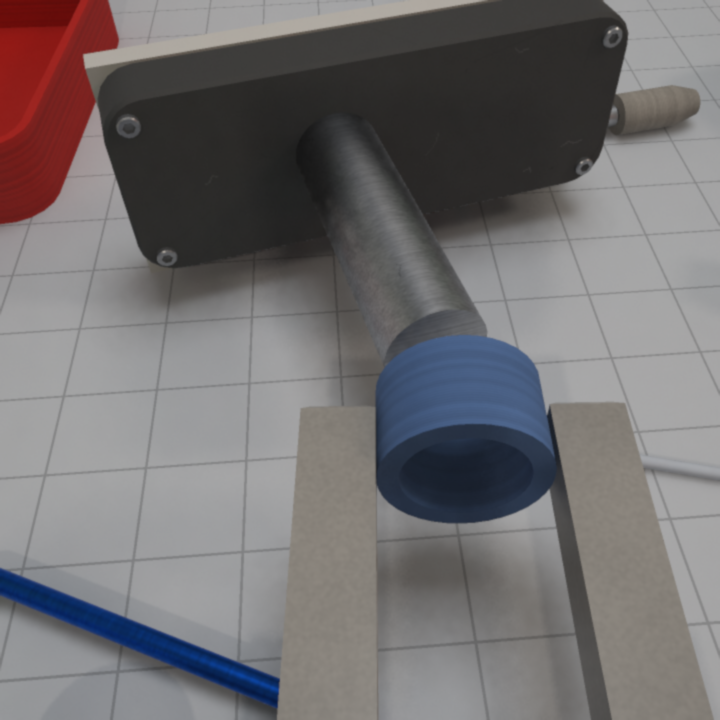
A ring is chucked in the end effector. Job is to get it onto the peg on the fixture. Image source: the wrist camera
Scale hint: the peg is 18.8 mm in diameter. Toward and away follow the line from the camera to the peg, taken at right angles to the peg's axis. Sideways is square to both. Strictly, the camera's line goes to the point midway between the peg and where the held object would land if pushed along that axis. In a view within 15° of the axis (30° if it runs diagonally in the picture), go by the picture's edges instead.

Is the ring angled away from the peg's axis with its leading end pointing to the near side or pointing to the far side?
Far side

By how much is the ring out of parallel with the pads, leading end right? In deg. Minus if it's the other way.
0

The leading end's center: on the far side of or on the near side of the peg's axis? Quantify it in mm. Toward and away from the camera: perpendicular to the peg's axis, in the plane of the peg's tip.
Near side, 4 mm

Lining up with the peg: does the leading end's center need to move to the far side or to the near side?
Far side

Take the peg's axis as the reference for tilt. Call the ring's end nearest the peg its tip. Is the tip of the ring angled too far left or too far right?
Too far right

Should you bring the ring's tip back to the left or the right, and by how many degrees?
The left, 16°
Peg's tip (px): (436,349)
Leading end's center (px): (457,389)
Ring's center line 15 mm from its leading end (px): (464,469)
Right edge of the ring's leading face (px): (537,369)
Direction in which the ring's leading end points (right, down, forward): [0.00, -0.74, 0.67]
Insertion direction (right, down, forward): [-0.30, -0.72, 0.63]
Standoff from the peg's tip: 12 mm
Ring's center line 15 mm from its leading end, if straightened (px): (495,466)
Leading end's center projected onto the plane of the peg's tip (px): (431,337)
